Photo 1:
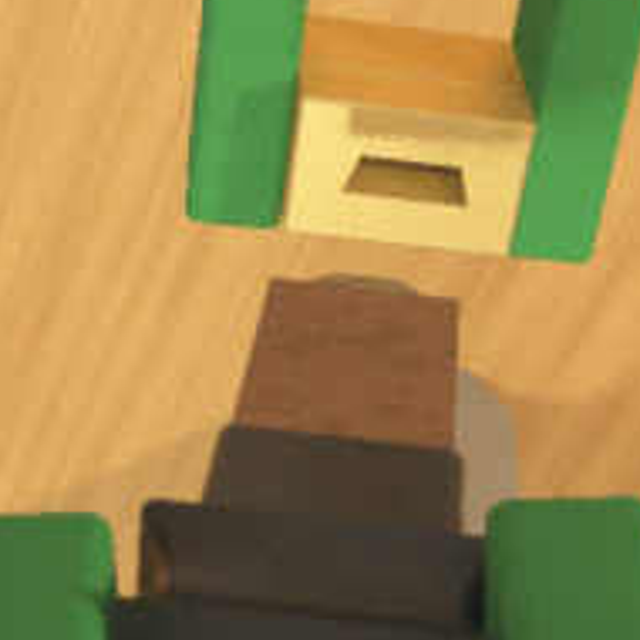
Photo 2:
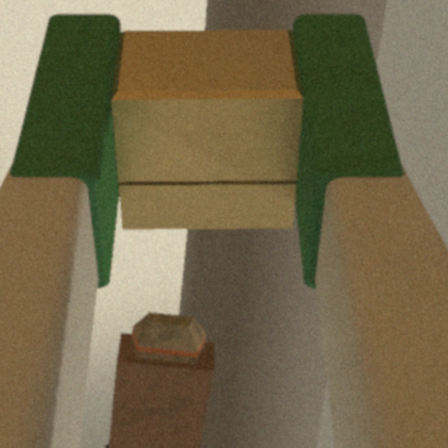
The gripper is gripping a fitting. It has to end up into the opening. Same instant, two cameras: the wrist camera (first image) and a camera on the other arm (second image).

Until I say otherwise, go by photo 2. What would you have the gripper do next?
Swing the fitting's back end 7 degrees right and 5 degrees to the far side, pivoting on its tip. Twist it 3 degrees clockwise, as seen from its back end. Shift the fitting 5.8 mm right and 1.2 mm to the far side. Then push it straight in.
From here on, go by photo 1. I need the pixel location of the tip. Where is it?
(366, 287)
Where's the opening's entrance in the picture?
(407, 180)
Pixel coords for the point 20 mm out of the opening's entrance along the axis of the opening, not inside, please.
(422, 272)
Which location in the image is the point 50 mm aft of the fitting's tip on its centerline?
(325, 560)
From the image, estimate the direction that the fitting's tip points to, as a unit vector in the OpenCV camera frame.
[0.06, -0.51, 0.86]
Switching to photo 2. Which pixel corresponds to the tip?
(171, 319)
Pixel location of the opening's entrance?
(206, 193)
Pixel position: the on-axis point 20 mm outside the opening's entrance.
(206, 283)
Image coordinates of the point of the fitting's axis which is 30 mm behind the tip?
(155, 436)
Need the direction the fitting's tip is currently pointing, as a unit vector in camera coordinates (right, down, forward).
[0.12, -0.86, -0.50]
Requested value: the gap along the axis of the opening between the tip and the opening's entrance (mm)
27.1 mm
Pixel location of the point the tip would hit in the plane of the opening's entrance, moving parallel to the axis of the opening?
(166, 200)
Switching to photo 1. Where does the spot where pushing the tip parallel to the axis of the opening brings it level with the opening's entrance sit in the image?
(352, 161)
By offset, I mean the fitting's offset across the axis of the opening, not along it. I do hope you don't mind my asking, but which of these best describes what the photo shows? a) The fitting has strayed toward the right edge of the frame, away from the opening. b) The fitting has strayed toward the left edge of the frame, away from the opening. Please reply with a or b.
b
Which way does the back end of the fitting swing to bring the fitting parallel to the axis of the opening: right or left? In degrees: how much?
Right, 5 degrees
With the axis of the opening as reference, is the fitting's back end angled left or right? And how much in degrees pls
Left, 5 degrees
